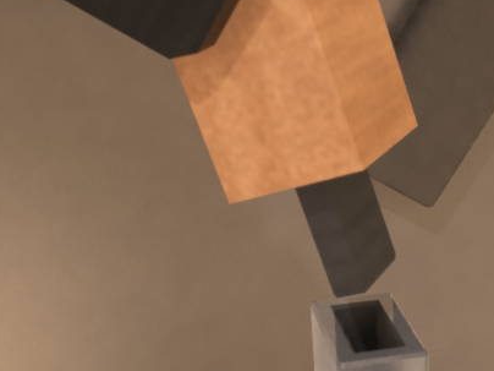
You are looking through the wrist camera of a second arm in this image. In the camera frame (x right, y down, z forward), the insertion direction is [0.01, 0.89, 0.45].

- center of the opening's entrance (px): (366, 325)
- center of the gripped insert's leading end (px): (367, 277)
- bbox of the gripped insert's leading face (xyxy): [337, 258, 395, 298]
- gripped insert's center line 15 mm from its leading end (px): (320, 145)
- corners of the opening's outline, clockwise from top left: (334, 306), (375, 301), (401, 345), (355, 351)
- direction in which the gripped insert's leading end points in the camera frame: [0.31, 0.89, 0.34]
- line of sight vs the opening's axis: 64°
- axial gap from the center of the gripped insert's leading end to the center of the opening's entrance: 5.5 mm
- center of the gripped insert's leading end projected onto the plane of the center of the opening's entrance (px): (368, 323)

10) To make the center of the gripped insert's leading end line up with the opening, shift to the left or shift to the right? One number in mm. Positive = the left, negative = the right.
+0.3

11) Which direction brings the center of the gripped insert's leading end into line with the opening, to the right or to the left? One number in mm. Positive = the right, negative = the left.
-0.3

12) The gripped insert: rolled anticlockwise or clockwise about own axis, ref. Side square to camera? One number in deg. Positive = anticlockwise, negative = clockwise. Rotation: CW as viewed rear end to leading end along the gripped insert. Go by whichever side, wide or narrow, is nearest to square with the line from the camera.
-27

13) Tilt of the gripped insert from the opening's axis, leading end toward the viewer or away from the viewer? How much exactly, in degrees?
toward, 7°

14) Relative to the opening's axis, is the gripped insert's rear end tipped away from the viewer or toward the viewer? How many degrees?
away, 7°

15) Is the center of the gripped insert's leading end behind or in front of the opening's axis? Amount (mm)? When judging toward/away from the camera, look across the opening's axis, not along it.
behind, 0.3 mm

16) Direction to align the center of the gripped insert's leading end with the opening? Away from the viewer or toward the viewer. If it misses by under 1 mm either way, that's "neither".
neither

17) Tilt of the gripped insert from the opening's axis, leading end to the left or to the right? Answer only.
right

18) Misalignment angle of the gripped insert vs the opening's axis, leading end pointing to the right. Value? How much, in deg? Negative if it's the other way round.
+17

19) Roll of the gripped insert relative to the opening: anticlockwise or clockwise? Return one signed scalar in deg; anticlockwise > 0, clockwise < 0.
-34

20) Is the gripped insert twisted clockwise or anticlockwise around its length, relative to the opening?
clockwise
